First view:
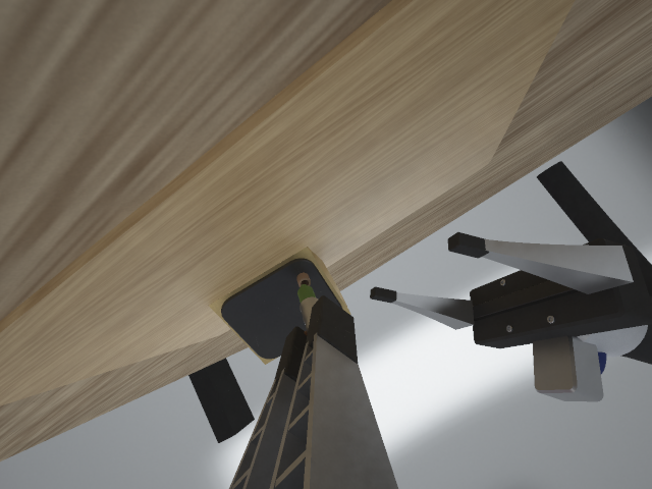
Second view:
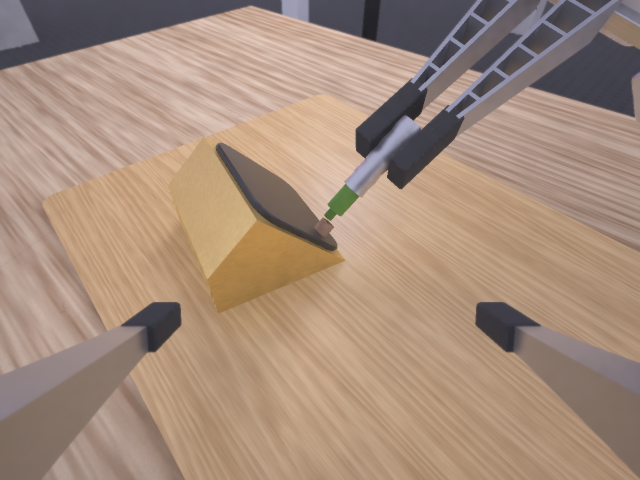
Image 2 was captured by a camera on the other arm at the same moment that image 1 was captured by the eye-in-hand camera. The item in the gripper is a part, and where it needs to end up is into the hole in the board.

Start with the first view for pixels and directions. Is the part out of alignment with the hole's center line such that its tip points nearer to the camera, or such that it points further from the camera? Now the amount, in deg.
further, 0.2°
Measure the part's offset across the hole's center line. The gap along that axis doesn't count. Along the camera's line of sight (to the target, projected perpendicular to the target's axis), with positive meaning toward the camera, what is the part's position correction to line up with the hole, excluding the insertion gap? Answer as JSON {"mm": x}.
{"mm": 1}
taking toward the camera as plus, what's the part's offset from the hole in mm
-1 mm
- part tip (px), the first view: (303, 287)
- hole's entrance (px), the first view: (304, 283)
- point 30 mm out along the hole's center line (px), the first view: (316, 316)
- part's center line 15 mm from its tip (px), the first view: (309, 303)
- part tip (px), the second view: (327, 217)
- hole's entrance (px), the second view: (328, 222)
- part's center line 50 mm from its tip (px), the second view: (403, 134)
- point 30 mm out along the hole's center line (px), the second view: (372, 173)
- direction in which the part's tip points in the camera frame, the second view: [-0.65, 0.72, 0.24]
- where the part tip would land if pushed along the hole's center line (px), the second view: (325, 219)
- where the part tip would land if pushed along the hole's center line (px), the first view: (303, 286)
